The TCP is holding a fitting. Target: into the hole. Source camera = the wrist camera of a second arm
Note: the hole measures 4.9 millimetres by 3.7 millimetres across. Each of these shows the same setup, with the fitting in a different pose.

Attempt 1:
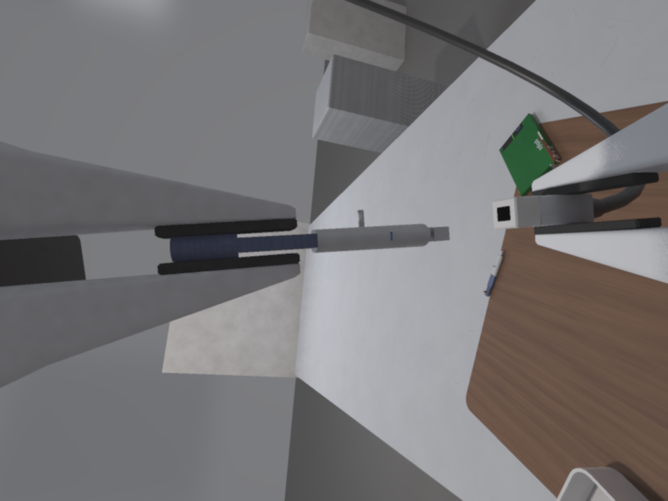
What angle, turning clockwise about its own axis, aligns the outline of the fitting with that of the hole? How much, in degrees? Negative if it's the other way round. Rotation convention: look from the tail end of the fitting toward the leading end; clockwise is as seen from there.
1
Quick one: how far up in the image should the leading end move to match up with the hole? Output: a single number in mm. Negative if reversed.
3.9
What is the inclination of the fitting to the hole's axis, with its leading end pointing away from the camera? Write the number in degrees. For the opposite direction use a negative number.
0
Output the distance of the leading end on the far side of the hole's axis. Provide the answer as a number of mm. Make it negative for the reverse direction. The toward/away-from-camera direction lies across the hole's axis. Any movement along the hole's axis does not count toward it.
-2.6
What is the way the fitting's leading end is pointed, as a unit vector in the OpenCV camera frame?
[0.96, -0.06, 0.26]

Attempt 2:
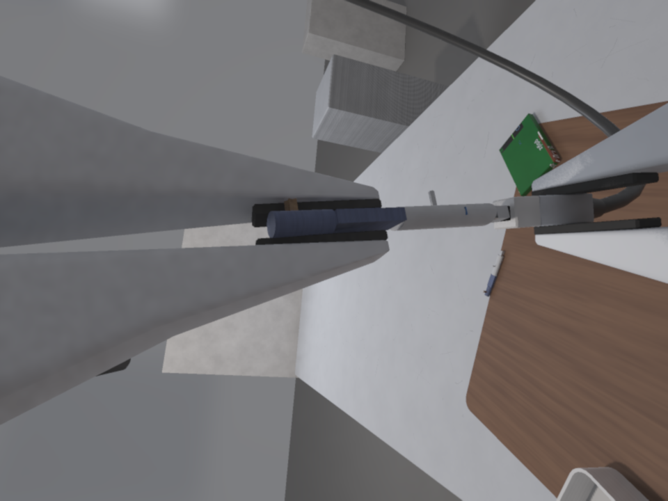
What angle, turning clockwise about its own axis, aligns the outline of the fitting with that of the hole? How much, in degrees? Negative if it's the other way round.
12
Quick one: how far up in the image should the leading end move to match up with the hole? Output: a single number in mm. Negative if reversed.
0.0
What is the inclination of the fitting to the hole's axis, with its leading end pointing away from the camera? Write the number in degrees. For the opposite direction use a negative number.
8
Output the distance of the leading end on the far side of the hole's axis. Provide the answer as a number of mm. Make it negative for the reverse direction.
-0.1
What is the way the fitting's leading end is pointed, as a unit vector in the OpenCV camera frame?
[0.92, -0.07, 0.39]

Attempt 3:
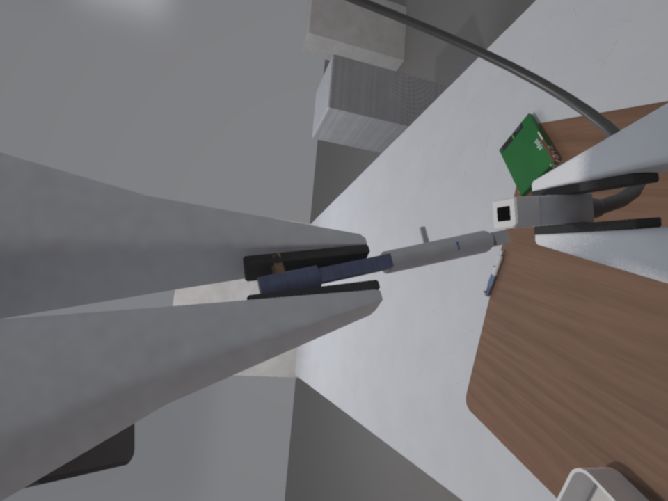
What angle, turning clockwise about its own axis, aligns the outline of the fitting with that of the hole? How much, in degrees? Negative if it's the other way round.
11
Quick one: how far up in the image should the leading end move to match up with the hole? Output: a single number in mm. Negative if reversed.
5.8
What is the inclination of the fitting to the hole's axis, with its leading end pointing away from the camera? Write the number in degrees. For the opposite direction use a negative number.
0
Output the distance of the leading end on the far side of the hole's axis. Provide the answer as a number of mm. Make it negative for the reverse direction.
-3.2
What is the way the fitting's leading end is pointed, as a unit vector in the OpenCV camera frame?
[0.95, -0.19, 0.25]

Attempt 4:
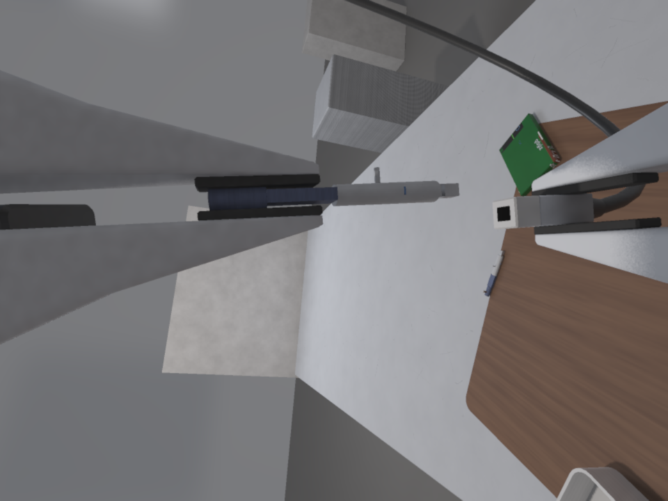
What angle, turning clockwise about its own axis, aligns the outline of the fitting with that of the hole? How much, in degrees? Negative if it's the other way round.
0
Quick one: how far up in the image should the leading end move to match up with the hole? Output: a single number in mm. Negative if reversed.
-6.4
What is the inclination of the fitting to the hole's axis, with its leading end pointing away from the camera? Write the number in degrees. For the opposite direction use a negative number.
-3
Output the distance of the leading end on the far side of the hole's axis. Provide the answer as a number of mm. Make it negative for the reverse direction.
3.7
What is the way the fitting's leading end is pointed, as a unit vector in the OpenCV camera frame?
[0.97, -0.07, 0.21]

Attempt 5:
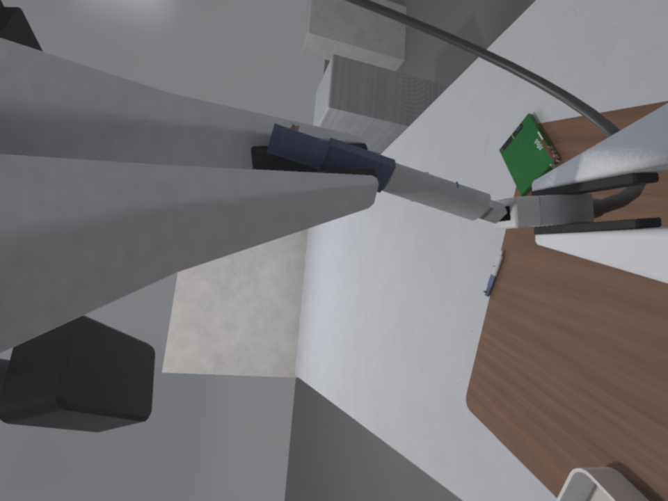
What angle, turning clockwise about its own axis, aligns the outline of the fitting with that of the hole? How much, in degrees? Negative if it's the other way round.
37
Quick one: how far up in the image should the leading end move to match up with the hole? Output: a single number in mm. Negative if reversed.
0.0
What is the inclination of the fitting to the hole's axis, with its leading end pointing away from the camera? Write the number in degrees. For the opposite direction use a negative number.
-2
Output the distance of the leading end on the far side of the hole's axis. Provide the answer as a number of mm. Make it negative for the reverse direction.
0.1
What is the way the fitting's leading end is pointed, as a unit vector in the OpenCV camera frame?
[0.94, 0.26, 0.23]

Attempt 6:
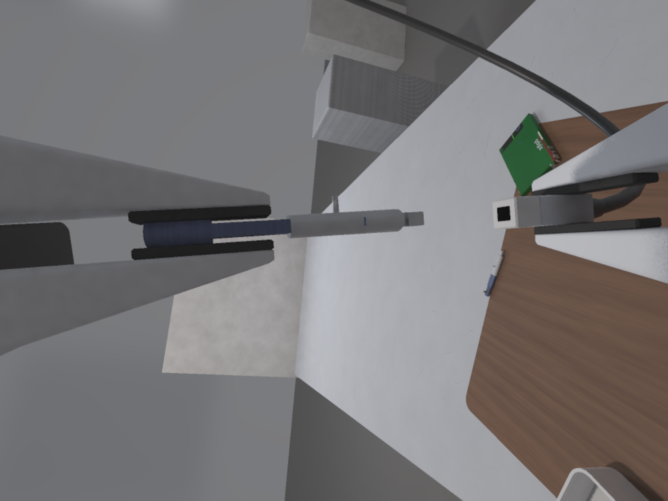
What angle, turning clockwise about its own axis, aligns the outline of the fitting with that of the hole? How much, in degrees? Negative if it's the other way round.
0
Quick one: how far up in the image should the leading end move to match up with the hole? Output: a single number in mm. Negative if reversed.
0.0
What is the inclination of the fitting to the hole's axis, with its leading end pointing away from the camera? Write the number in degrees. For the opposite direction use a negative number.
0
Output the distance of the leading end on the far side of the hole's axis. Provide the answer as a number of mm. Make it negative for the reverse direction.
0.0
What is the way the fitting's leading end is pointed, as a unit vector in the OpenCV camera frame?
[0.96, -0.08, 0.26]

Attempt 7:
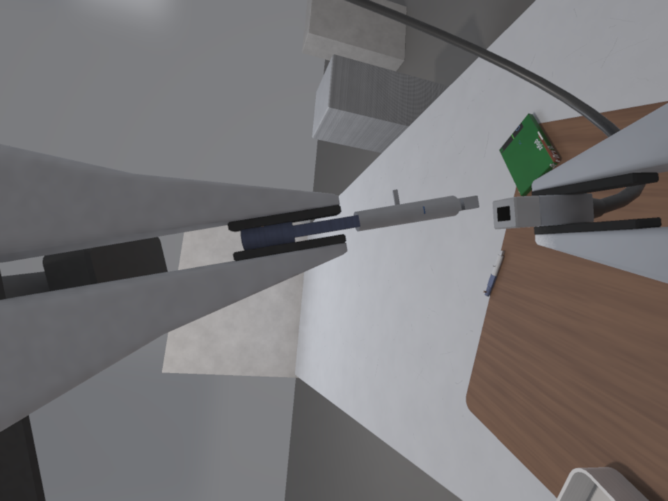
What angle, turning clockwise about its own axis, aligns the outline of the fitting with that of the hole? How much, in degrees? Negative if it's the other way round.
0
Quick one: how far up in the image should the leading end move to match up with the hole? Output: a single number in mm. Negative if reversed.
-3.3
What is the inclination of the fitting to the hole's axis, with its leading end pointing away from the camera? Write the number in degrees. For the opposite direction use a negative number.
-8
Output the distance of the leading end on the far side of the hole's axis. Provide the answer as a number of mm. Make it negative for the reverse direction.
3.7
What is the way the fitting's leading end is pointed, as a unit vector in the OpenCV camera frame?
[0.98, -0.17, 0.12]

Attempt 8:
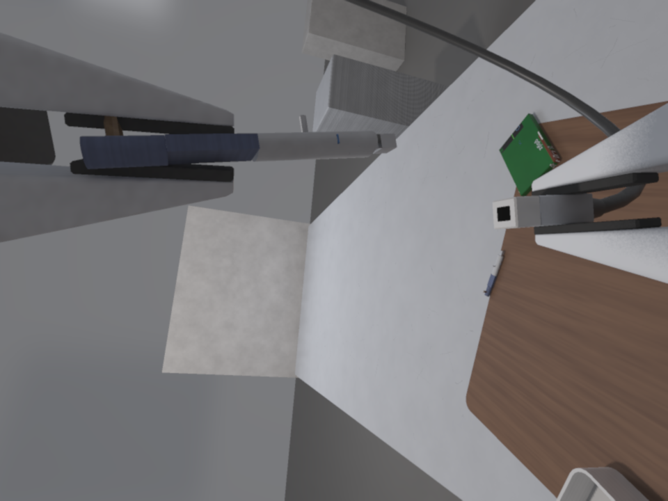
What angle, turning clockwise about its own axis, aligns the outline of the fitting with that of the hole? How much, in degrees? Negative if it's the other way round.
3
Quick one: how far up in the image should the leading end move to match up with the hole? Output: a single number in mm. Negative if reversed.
-17.4
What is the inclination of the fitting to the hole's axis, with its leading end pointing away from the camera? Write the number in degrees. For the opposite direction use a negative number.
10
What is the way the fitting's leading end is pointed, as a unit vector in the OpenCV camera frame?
[0.90, -0.14, 0.40]
